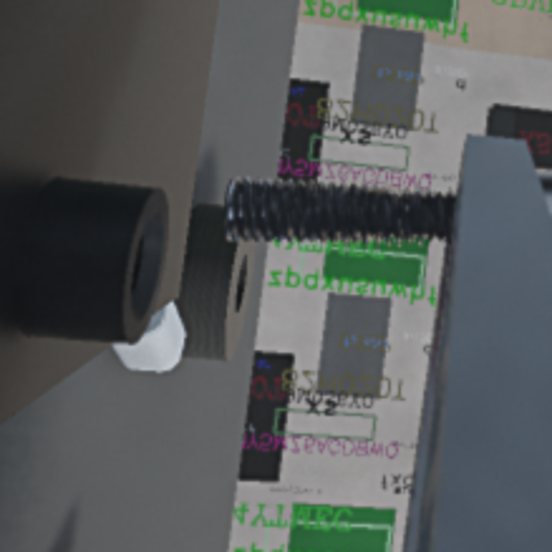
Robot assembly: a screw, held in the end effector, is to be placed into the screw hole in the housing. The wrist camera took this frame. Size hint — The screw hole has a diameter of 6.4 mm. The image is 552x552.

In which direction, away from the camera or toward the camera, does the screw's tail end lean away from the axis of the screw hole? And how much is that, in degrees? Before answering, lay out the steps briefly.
If it were straight, the screw would be seen about 81° from end-on
It's seen about 77° from end-on
Its tail end leans 81 - 77 = 4° toward the camera, so its leading end points away from the camera
So: toward, 4°

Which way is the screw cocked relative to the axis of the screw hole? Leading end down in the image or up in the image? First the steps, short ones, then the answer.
Leading end at (230, 208)
10 mm back along its center line: (343, 212)
If it were straight, that would be at (343, 220)
The difference has a component of 7.4 px up in the image
At about 11.06 px/mm, that's 7.4 / 11.06 = 0.7 mm
Its tail end leans asin(0.7 / 10) = 4° that way, so its leading end points down in the image
So: down

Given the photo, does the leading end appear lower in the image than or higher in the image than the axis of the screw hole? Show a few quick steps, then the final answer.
Leading end at (230, 208), screw hole at (148, 265)
Gap along the axis ≈ 4.7 mm
Pushed straight in, it lands at (176, 203)
Its miss has a component of 64.5 px up in the image
Scale that way ≈ 11.97 px/mm
Offset = 64.5 / 11.97 = 5.4 mm
So: higher

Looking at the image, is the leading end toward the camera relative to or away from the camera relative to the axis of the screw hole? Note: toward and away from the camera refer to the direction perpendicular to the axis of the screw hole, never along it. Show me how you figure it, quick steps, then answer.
Leading end at (230, 208), screw hole at (148, 265)
Gap along the axis ≈ 4.7 mm
Pushed straight in, it lands at (176, 203)
Its miss has a component of 18.3 px away from the camera
Scale that way ≈ 2.64 px/mm
Offset = 18.3 / 2.64 = 6.9 mm
So: away

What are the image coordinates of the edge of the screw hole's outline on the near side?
(138, 265)

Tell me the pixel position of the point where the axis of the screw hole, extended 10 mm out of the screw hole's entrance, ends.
(274, 277)

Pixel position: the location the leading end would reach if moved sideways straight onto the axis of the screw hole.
(208, 270)
